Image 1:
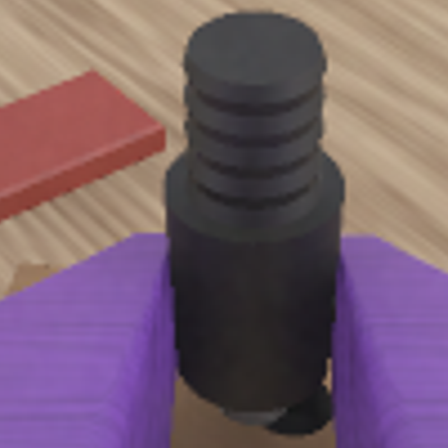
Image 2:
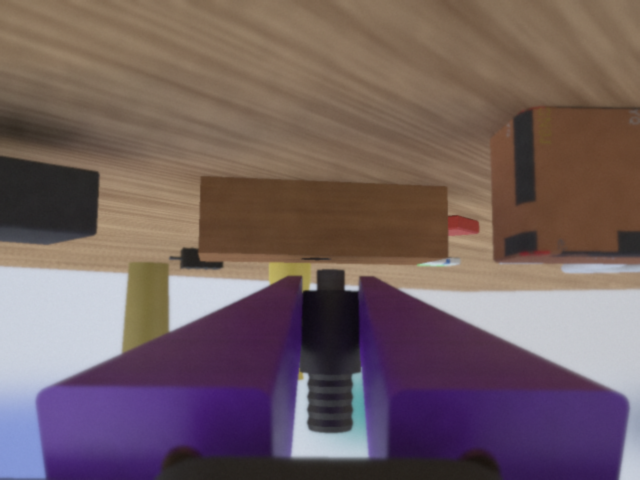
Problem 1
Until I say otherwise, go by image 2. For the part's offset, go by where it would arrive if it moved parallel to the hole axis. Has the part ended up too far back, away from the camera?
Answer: No
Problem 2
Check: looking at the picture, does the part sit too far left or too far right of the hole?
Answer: Too far right
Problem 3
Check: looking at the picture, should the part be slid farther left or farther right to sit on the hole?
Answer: Farther left
